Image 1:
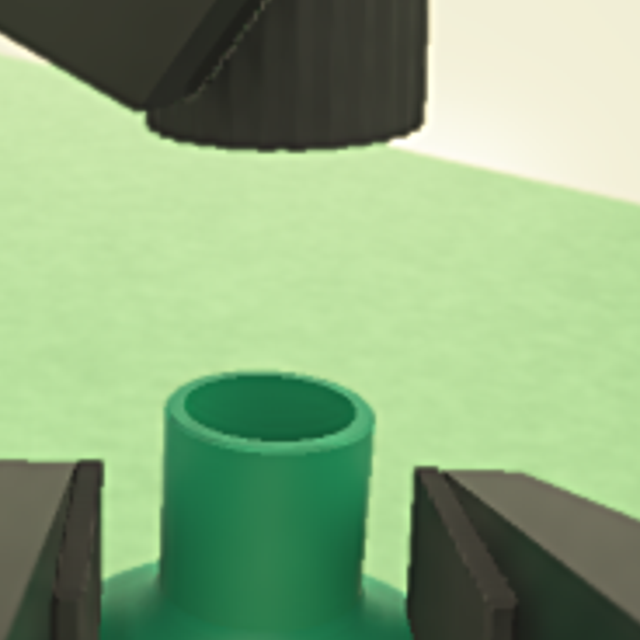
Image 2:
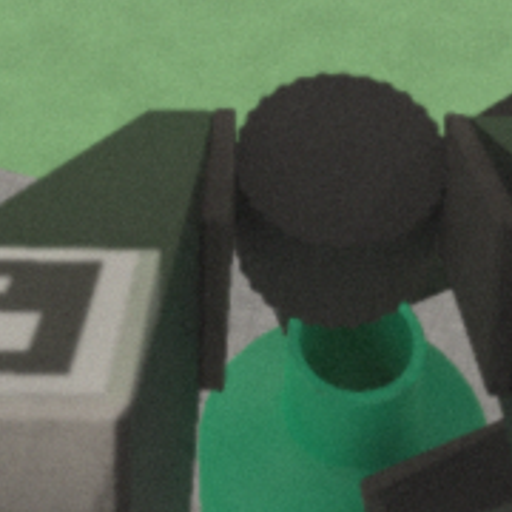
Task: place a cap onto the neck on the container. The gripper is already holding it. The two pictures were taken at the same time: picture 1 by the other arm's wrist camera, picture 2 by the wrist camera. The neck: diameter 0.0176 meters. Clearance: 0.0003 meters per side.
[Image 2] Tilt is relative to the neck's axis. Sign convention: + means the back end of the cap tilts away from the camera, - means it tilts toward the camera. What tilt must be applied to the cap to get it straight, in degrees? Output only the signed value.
+3
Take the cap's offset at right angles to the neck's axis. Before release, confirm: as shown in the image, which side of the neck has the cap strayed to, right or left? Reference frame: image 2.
Left
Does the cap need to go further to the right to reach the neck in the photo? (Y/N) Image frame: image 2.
Y
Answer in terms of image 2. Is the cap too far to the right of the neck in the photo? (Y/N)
N
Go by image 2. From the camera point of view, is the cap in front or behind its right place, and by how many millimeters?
In front, 1.9 mm
